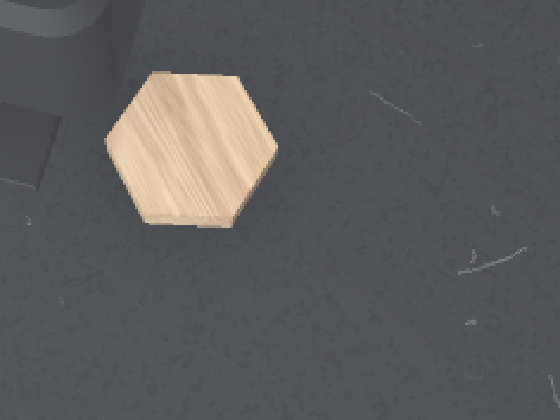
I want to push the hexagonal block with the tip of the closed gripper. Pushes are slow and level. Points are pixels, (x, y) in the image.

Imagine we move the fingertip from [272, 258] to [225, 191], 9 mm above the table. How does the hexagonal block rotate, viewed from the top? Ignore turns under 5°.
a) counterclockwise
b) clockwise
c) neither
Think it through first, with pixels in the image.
In the image, it goes mostly up.
The center of mass is at [191, 149].
The push's line passes through the center of mass.
Pushing up, through the center of mass, slides it with almost no turn.
Answer: c
